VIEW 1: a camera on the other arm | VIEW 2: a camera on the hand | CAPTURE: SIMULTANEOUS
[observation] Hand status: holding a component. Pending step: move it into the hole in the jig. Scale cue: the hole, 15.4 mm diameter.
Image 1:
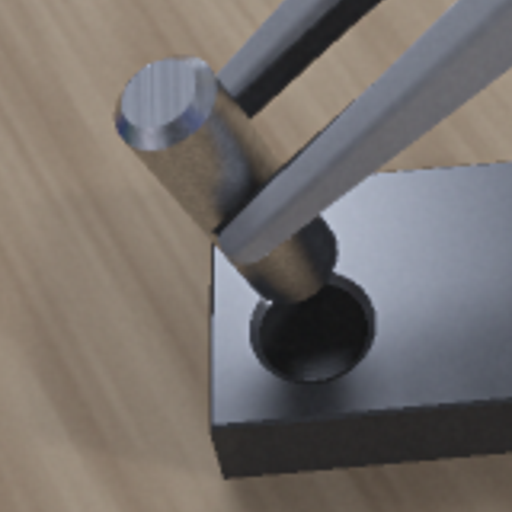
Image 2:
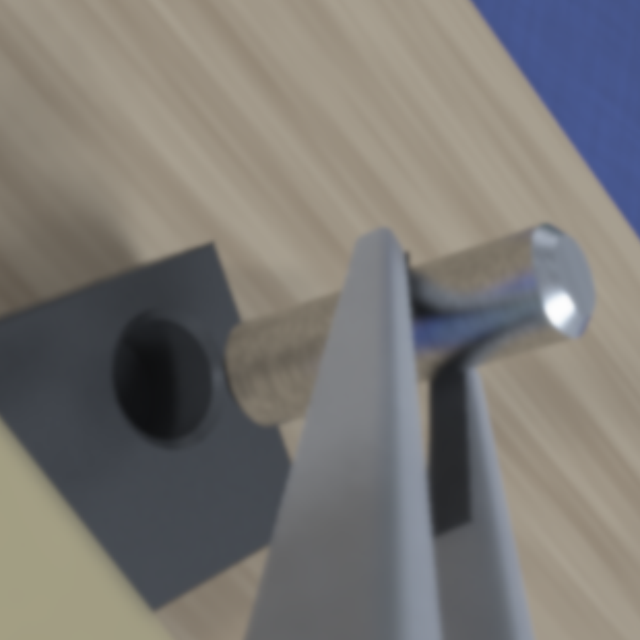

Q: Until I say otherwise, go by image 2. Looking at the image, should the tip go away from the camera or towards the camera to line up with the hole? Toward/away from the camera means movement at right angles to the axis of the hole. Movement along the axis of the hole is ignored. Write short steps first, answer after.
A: Image 2: tip at (247, 377), hole at (170, 378)
Image 1: tip at (297, 265), hole at (312, 326)
Let g be the gap along the axis, d the offset away from image 2's camera, and s the offset downward in image 2
s ≈ 1.9 mm
In image 2 it looks 8.9 mm out along the axis: 0.62 g + 0.79 d - 0.01 s = 8.9
In image 1 it looks -0.5 mm across the axis (right is positive): -0.96 d + 0.29 s = -0.5
Solving: g = 13.0 mm, d = 1.1 mm
Answer: towards
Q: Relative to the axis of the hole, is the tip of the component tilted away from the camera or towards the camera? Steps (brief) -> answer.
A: If it were straight, the component would be seen about 41° from end-on
It's seen about 56° from end-on
Its rear end leans 56 - 41 = 15° away from the camera, so its tip points towards the camera
Answer: towards
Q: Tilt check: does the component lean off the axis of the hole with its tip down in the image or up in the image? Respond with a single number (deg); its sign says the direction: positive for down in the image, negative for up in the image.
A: +5
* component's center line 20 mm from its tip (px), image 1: (240, 194)
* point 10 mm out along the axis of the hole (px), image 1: (306, 289)
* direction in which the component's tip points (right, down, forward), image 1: [0.30, 0.58, 0.76]
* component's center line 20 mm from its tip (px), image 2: (387, 334)
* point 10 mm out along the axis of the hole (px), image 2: (221, 367)
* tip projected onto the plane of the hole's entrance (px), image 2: (180, 391)
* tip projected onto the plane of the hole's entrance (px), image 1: (306, 313)
